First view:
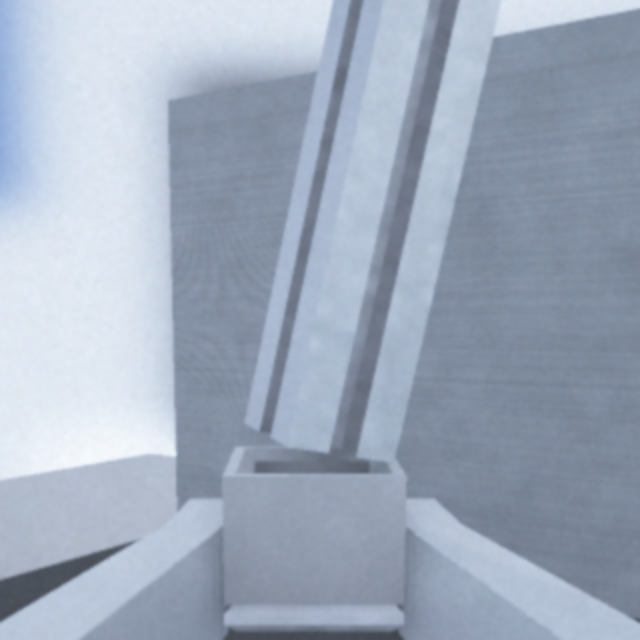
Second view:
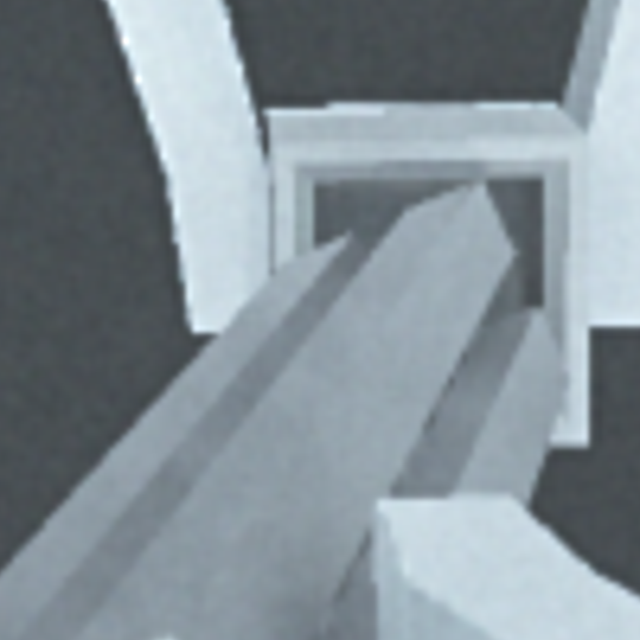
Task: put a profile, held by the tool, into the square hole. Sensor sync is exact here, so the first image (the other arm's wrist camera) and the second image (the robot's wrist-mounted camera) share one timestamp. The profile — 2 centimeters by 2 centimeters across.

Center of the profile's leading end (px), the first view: [316, 442]
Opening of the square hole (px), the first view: [313, 460]
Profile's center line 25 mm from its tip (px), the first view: [348, 300]
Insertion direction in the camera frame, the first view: [0.00, 0.99, 0.15]
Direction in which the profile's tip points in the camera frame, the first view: [-0.21, 0.97, 0.13]
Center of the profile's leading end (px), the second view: [425, 320]
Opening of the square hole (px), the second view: [431, 295]
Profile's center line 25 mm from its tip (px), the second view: [384, 388]
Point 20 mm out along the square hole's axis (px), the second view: [449, 341]
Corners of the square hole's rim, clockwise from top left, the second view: [314, 184], [546, 179], [545, 404], [317, 408]
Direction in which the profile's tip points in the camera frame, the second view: [0.24, -0.20, 0.95]
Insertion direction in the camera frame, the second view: [0.03, -0.18, 0.98]
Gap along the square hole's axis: 0.0028 m
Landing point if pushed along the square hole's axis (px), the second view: [423, 314]
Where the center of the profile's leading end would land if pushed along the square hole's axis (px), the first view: [316, 458]
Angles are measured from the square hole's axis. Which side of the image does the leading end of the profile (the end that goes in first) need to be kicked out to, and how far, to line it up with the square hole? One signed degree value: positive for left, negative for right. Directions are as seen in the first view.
-12°
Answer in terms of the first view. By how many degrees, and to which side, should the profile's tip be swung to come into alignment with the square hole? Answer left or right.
12 degrees, right
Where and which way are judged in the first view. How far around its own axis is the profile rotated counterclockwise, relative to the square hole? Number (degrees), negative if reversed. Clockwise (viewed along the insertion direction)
+24
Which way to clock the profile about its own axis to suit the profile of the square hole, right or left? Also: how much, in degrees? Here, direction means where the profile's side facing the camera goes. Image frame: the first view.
24° left
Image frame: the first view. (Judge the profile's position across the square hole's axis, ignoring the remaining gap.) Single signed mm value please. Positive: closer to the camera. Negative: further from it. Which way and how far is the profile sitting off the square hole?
-1.8
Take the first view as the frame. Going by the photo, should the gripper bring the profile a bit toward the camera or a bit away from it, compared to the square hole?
A bit toward the camera, 1.8 mm.
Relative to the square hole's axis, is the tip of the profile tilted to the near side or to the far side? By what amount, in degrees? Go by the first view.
1° to the near side
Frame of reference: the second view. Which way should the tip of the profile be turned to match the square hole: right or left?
Left
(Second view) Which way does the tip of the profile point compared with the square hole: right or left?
Right
